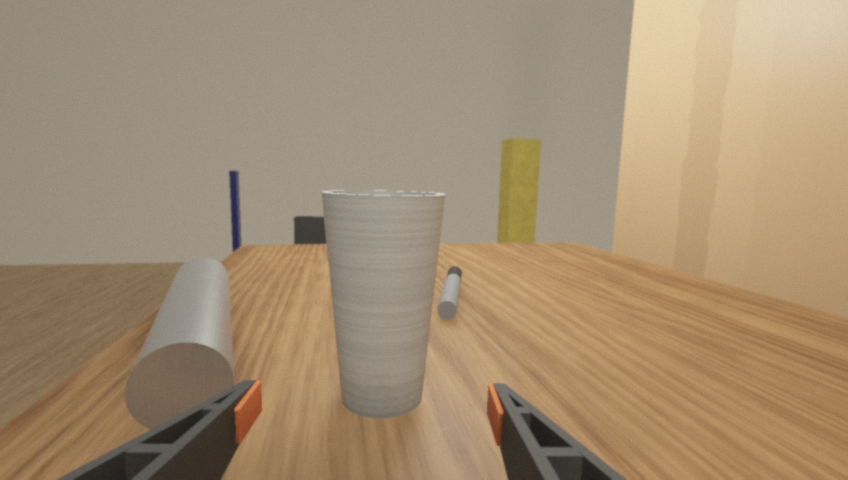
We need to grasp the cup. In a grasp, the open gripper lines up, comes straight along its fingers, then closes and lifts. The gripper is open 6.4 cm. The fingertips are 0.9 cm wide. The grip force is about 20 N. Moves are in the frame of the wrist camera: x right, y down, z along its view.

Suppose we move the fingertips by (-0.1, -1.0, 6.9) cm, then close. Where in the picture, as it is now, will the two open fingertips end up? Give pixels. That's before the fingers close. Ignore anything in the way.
(318, 316) and (462, 318)

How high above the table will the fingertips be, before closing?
5.3 cm

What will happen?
The fingers miss it, and close on air.
